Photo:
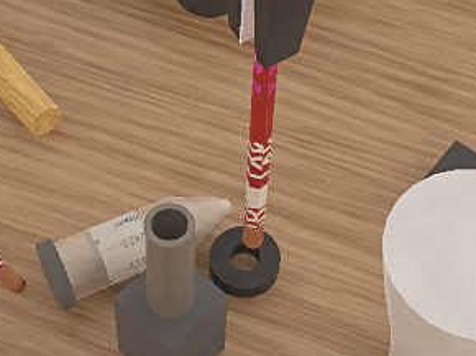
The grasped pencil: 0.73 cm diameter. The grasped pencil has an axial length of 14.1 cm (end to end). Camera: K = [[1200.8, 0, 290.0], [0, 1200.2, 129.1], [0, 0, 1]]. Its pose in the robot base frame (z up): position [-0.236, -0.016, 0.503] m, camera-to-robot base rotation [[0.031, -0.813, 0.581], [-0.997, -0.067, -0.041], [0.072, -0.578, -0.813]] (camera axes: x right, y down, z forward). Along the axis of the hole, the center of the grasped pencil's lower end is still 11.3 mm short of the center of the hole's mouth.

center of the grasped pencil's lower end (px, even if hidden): [252, 240]
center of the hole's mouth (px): [169, 224]
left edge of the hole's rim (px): [150, 223]
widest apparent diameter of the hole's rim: 38 px
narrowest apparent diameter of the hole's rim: 32 px
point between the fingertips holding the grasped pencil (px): [263, 43]
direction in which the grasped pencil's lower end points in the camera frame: [-0.06, 0.58, 0.81]
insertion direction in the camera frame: [-0.07, 0.58, 0.81]
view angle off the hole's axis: 31°
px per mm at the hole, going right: 2.7
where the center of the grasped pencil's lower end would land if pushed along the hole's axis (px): [251, 256]
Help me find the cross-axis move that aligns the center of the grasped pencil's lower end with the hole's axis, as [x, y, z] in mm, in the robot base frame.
[11.4, 31.6, 0.0]
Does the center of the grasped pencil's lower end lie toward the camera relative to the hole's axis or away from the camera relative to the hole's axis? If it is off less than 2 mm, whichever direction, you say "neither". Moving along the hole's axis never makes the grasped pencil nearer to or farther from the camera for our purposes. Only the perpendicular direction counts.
toward
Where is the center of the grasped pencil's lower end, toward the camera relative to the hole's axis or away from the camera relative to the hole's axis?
toward
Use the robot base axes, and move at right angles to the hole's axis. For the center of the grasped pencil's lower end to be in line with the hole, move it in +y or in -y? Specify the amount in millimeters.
+y, 31.6 mm
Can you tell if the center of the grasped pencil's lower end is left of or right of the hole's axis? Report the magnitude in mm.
right, 31.2 mm
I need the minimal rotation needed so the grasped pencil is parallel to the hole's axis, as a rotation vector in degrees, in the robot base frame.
[1, 0, 0]
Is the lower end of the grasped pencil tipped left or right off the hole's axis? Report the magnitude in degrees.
right, 1°
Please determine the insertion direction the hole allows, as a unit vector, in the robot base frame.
[0.00, 0.00, -1.00]
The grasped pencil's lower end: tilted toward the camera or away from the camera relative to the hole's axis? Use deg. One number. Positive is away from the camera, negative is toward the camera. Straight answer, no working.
0
